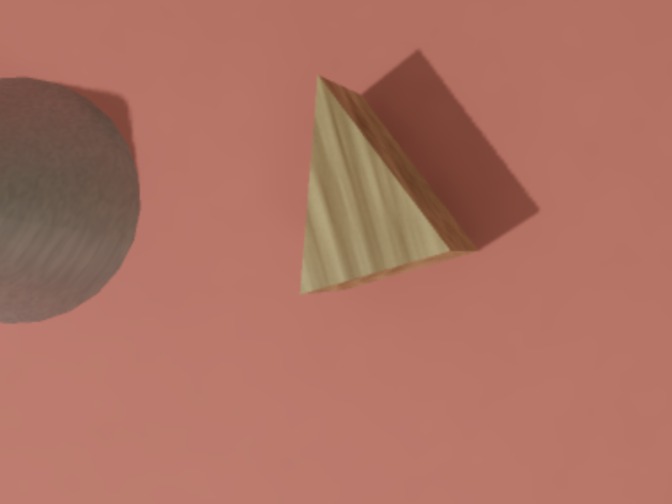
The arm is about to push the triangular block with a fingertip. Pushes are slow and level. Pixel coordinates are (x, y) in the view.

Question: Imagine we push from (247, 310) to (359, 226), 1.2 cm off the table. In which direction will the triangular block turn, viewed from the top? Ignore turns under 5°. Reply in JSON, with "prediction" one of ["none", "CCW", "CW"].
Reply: {"prediction": "CCW"}
